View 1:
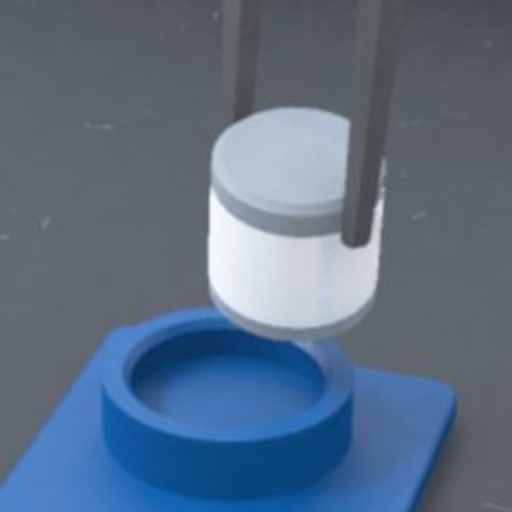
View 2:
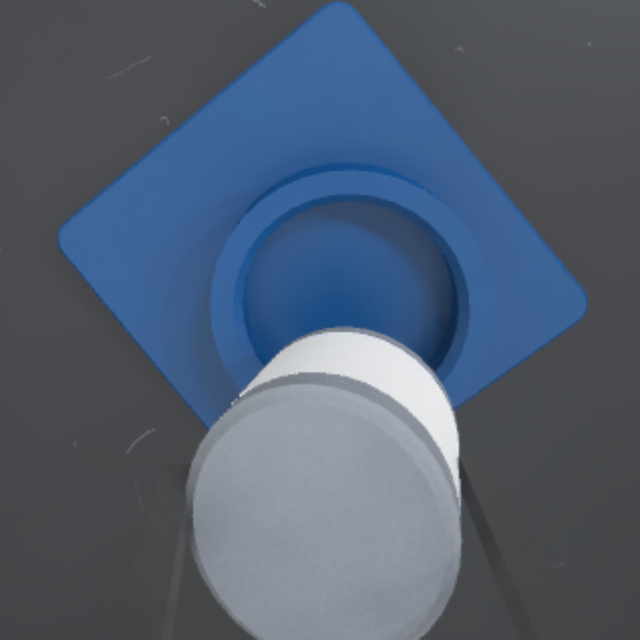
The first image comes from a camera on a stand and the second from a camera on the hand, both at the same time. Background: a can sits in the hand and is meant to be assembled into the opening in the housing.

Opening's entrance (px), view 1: (227, 371)
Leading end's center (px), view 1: (291, 291)
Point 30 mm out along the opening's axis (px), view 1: (228, 264)
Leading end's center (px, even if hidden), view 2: (351, 427)
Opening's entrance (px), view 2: (349, 310)
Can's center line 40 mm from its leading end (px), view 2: (316, 521)
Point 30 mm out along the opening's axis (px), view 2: (357, 360)
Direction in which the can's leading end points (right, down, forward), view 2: [0.27, 0.01, 0.96]
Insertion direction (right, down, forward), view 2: [0.10, -0.09, 0.99]
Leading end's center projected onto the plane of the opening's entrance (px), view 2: (348, 392)
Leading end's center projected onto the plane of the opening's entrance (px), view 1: (290, 350)

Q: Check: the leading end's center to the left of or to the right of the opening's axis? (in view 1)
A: Right

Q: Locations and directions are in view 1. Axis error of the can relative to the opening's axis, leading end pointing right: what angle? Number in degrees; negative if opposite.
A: -1

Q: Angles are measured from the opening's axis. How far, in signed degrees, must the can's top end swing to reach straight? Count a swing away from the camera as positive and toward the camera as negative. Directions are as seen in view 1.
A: +12°

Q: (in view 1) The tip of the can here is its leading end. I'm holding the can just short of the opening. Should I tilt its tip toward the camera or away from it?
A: Toward the camera.

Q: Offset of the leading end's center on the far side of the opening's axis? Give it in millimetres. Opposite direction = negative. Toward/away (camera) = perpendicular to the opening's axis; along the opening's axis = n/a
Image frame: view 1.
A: 10.5

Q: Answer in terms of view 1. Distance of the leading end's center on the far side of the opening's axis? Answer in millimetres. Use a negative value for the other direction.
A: 10.5
